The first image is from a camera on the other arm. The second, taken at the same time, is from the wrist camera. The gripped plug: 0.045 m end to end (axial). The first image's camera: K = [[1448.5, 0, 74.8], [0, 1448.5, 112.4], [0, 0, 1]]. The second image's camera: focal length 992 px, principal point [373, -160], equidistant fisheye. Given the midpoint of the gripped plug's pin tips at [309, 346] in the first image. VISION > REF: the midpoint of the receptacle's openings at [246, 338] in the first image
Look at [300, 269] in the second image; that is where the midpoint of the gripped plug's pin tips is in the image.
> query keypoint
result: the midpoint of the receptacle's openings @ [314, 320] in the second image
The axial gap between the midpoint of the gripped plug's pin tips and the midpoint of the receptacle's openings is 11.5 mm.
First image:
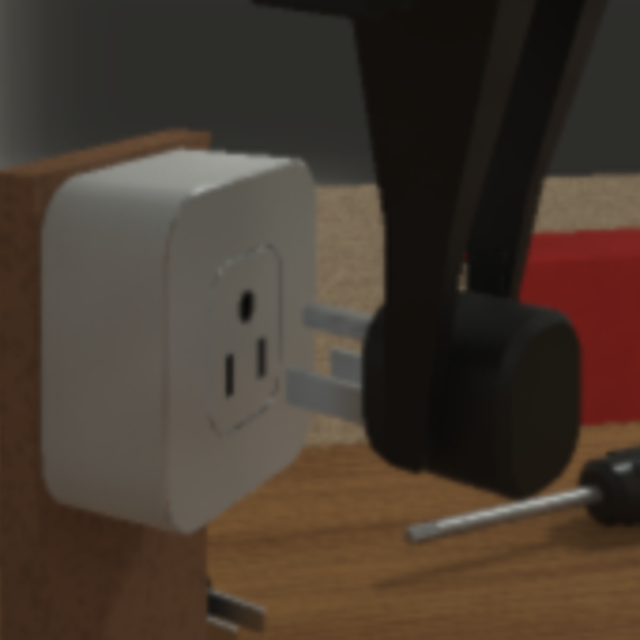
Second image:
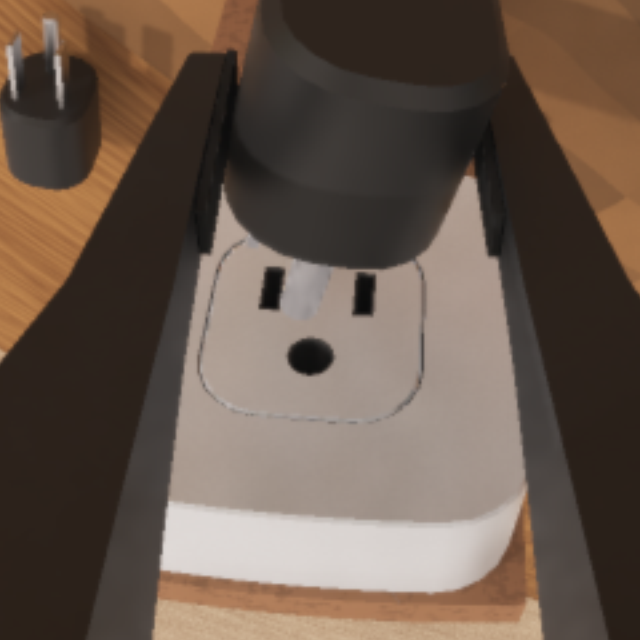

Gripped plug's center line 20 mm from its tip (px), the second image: [334, 167]
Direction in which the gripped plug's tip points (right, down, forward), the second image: [-0.24, 0.86, 0.45]
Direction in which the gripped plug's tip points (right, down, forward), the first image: [-0.68, -0.09, 0.72]
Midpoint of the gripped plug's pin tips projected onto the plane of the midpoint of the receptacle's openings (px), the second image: [303, 320]
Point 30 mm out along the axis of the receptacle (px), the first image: [406, 365]
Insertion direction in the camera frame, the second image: [-0.01, 0.89, 0.46]
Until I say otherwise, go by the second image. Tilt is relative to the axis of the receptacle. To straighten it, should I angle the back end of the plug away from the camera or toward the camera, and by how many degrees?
Away from the camera, 2 degrees
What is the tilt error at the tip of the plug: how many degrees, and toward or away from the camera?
2° away from the camera
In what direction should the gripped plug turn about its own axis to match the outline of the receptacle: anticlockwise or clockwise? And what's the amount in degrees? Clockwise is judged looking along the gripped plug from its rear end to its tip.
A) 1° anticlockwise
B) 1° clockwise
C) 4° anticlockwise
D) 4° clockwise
D
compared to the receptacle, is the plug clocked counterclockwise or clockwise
counterclockwise
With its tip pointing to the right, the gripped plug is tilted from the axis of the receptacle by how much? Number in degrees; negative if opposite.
-13
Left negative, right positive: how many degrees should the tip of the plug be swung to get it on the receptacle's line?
13°
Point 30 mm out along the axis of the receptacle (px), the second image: [308, 171]
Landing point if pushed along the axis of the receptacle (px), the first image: [250, 336]
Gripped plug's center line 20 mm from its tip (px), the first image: [405, 371]
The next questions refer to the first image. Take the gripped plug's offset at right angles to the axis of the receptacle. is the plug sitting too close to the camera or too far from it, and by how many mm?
too far from the camera, 1.4 mm
